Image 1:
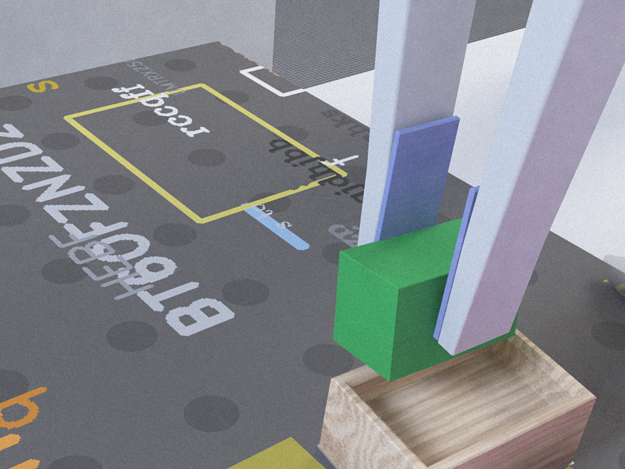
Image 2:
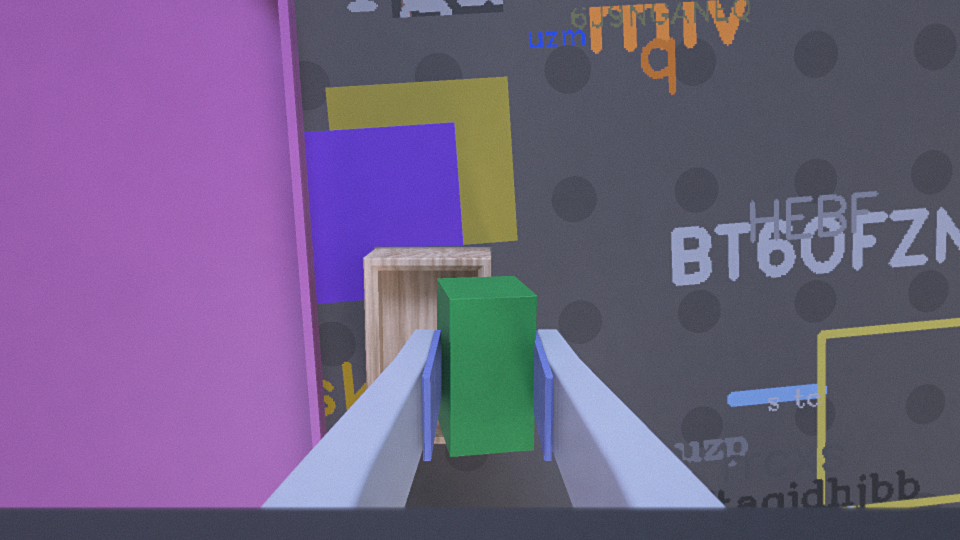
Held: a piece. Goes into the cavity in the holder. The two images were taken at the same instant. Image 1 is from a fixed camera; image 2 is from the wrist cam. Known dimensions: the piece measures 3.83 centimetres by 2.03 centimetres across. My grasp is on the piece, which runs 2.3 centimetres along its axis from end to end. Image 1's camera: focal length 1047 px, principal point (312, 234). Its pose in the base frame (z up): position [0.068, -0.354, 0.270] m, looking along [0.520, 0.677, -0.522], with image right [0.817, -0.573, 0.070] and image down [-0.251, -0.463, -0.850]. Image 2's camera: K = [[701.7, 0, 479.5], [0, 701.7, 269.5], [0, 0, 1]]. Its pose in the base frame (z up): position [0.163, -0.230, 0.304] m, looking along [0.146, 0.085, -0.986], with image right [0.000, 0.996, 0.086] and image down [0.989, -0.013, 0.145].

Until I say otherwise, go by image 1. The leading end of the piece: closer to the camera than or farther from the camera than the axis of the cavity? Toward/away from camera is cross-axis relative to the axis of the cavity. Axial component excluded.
farther

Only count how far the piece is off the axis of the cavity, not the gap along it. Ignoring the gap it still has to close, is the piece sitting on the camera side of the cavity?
No

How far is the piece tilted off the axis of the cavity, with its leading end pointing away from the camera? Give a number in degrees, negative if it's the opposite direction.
-9

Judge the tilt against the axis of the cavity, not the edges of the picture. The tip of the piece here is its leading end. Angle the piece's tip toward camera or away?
away

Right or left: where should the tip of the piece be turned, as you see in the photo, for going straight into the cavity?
left

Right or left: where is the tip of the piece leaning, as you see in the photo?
right
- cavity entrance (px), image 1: (465, 386)
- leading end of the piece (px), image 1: (425, 338)
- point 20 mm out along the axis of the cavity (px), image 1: (484, 320)
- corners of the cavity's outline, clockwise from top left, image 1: (353, 382), (496, 323), (575, 391), (428, 462)
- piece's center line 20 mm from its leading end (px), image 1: (433, 261)
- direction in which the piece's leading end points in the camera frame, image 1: [-0.05, 0.90, 0.42]
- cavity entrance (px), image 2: (428, 352)
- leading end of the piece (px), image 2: (475, 347)
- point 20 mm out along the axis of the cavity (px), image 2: (422, 374)
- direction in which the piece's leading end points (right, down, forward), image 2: [-0.19, -0.19, 0.96]
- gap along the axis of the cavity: 5.7 mm
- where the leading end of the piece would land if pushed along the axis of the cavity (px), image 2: (475, 342)
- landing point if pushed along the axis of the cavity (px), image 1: (420, 356)

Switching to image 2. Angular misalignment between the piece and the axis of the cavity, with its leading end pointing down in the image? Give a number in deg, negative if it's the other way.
-3

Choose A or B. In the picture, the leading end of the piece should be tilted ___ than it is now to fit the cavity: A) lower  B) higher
A
